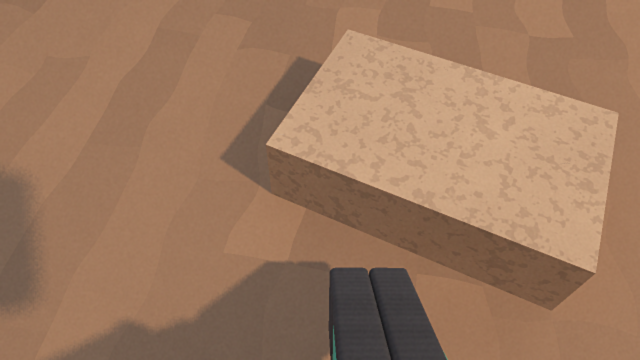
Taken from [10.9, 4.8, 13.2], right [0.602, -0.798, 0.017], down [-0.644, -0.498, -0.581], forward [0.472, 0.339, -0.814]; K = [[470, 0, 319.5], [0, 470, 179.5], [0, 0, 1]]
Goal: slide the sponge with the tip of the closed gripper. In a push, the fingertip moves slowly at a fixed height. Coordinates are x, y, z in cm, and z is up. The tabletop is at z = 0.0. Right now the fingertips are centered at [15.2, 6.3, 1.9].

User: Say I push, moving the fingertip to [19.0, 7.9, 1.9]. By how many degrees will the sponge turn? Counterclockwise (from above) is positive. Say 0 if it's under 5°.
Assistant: -8

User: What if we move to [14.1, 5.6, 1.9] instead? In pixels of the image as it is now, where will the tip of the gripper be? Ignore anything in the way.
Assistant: [367, 353]

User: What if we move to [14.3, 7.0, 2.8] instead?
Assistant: [324, 300]

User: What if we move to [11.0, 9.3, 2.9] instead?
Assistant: [146, 352]

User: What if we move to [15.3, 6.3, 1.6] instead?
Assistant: [368, 301]
